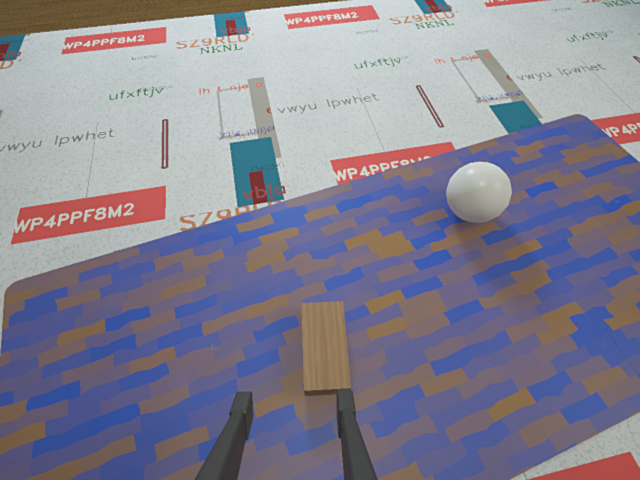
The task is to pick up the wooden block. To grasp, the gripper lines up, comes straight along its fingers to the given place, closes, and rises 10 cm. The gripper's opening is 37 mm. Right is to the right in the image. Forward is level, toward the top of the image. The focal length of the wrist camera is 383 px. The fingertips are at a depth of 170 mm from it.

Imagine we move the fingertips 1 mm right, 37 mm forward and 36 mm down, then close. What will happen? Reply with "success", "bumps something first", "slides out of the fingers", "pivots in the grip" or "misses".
bumps something first

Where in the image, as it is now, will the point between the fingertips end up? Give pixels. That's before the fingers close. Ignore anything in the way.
[301, 346]

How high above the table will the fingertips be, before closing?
13 mm

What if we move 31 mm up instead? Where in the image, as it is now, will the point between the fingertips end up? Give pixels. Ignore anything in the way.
[290, 388]

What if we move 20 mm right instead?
[339, 403]
